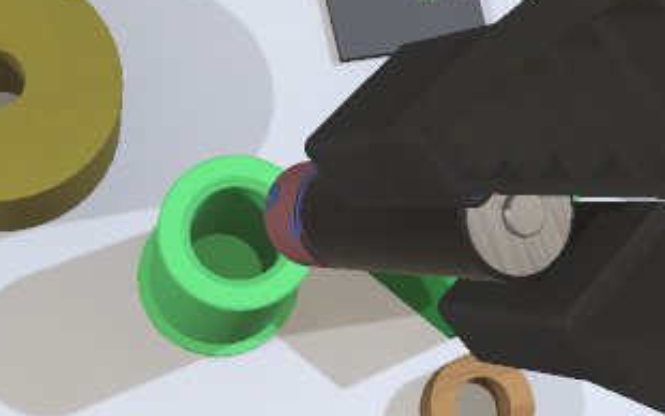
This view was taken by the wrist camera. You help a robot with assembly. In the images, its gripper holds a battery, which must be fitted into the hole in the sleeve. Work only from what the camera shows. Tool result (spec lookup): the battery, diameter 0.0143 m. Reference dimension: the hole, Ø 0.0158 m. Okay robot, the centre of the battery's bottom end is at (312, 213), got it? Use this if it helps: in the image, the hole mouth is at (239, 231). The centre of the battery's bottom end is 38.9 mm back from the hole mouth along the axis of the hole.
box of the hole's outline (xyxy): [190, 184, 287, 278]
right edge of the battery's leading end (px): (359, 217)
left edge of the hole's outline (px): (190, 228)
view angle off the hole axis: 15 deg
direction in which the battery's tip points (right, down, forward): [-0.51, 0.00, 0.86]
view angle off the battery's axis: 25 deg
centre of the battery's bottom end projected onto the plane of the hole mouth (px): (275, 273)
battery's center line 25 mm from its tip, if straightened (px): (344, 160)

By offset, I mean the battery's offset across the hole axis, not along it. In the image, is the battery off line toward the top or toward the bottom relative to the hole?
Toward the bottom

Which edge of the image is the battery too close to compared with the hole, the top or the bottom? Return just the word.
bottom

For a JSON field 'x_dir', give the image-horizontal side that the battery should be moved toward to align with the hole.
left

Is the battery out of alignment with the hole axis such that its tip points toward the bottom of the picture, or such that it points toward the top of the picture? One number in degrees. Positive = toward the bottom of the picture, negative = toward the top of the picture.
-13

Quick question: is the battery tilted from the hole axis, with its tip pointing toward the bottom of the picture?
no
